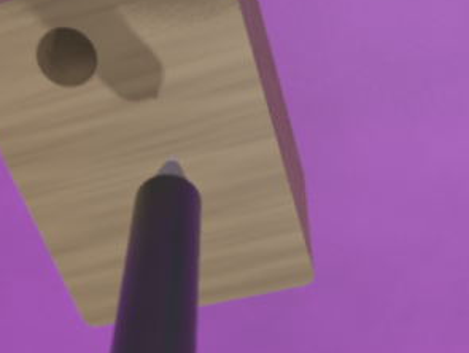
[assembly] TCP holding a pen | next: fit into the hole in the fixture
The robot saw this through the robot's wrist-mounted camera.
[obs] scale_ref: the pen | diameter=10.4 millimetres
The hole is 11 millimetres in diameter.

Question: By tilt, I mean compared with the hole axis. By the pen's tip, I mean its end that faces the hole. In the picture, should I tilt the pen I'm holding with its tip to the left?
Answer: No

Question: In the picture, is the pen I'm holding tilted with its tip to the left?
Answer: Yes

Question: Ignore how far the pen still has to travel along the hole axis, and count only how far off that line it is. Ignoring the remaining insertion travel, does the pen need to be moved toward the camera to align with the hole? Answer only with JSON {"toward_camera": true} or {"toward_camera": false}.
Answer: {"toward_camera": true}

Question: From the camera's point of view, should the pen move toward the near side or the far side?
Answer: Toward the near side.
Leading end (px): [172, 158]
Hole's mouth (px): [66, 58]
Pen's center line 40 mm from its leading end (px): [157, 307]
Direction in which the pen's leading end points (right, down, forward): [0.07, -0.60, 0.80]
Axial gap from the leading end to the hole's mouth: 15 mm
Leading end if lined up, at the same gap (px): [48, 94]
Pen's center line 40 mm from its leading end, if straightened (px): [146, 306]
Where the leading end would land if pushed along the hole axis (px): [179, 118]
